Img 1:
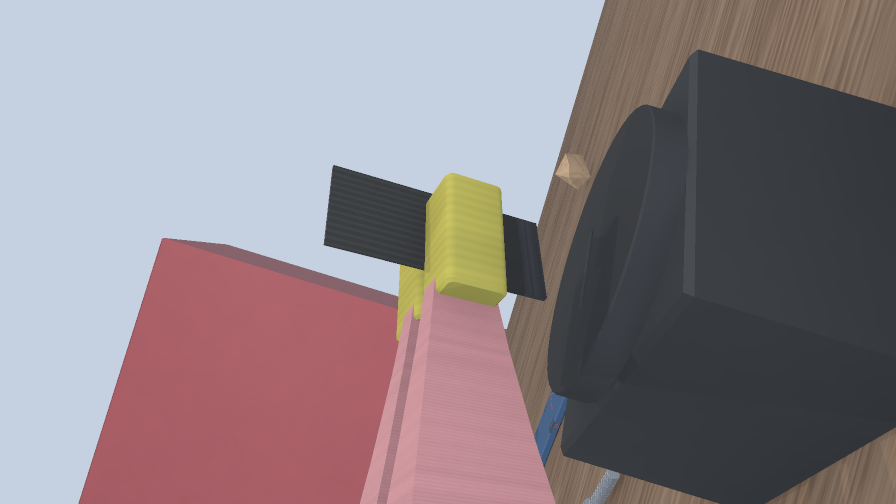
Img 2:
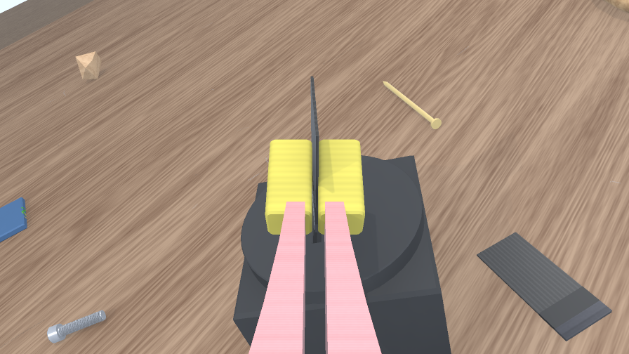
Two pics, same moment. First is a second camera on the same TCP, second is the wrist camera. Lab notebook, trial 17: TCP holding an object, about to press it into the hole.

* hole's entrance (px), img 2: (317,218)
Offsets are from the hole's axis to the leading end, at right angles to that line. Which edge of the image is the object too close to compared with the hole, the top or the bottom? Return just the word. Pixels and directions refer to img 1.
bottom
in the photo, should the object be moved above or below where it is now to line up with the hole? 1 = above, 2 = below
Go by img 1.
1
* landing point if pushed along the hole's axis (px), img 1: (587,275)
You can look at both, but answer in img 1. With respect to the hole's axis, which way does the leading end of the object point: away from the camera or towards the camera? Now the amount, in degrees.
away, 21°
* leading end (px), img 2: (314,204)
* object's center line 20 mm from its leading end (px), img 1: (432,231)
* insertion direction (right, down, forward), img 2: [0.26, 0.74, 0.62]
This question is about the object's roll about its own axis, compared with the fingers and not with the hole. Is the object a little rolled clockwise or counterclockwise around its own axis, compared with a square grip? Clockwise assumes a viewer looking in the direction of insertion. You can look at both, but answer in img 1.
counterclockwise
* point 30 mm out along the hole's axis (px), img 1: (423,215)
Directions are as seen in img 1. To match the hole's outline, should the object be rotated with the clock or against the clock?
with
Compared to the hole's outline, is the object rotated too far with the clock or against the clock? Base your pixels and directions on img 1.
against
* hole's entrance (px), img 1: (587,264)
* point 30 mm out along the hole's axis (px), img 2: (285,132)
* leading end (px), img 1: (540,260)
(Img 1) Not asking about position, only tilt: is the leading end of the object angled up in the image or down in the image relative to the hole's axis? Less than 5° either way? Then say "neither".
neither
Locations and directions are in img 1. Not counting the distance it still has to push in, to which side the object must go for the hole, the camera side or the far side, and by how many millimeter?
To the far side, 3.5 mm.
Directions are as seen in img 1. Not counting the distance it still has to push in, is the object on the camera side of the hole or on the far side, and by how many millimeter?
On the camera side, 3.5 mm.
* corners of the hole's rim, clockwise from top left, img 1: (594,224), (583,300), (579,307), (590,232)
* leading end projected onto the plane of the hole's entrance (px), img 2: (322,226)
